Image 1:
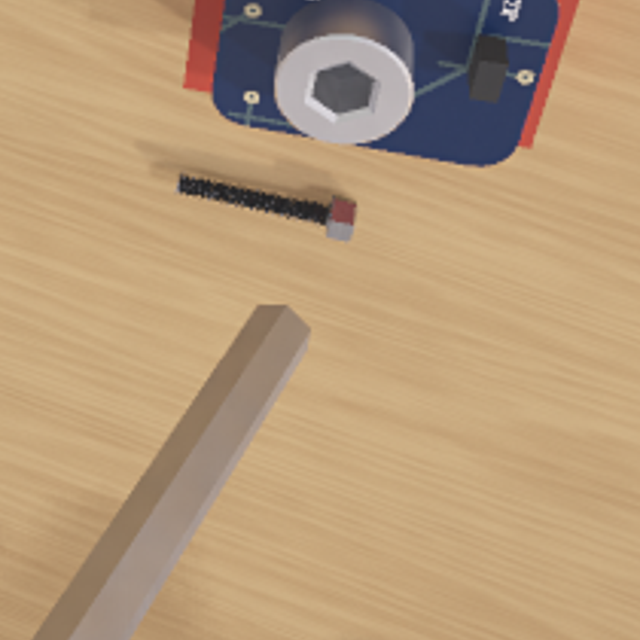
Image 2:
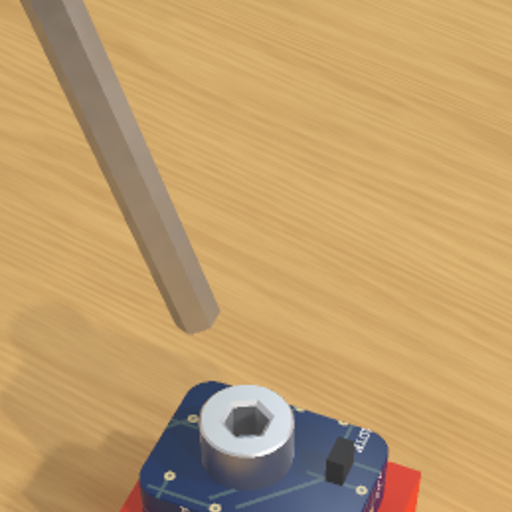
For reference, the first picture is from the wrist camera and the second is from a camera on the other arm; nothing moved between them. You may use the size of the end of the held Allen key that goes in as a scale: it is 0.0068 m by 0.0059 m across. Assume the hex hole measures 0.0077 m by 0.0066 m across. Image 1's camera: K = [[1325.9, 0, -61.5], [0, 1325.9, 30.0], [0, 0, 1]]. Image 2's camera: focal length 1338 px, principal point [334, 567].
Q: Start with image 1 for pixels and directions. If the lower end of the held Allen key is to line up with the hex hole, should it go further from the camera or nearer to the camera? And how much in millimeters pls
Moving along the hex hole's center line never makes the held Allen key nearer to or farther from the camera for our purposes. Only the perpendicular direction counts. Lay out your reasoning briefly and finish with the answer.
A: Image 1: tip at [284, 324], hex hole at [342, 92]
Image 2: tip at [199, 320], hex hole at [246, 418]
Let g be the gap along the axis, d the offset away from image 1's camera, and s the offset to the right in image 1
s ≈ -3.8 mm
In image 1 it looks 24.7 mm out along the axis: 0.57 g + 0.82 d + 0.02 s = 24.7
In image 2 it looks 14.1 mm out along the axis: 0.65 g - 0.72 d - 0.25 s = 14.1
Solving: g = 30.3 mm, d = 9.1 mm
Final answer: 9.1 mm nearer
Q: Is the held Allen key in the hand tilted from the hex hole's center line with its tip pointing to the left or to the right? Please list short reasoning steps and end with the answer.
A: Tip at [284, 324]
30 mm back along its center line: [148, 535]
If it were straight, that would be at [256, 570]
The difference has a component of 112.4 px to the left
At about 11.67 px/mm, that's 112.4 / 11.67 = 9.6 mm
Its tail end leans asin(9.6 / 30) = 19° that way, so its tip points to the right
Final answer: right
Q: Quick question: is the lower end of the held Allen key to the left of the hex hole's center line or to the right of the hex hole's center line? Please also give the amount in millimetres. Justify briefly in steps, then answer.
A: Tip at [284, 324], hex hole at [342, 92]
Gap along the axis ≈ 30.2 mm
Pushed straight in, it lands at [303, 150]
Its miss has a component of 33.2 px to the left
Scale that way ≈ 8.64 px/mm
Offset = 33.2 / 8.64 = 3.8 mm
Final answer: 3.8 mm left
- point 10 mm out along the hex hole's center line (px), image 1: [338, 143]
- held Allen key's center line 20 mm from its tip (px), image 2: [147, 207]
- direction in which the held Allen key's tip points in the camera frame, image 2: [0.27, 0.61, 0.75]
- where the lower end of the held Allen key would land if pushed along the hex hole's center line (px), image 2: [206, 453]
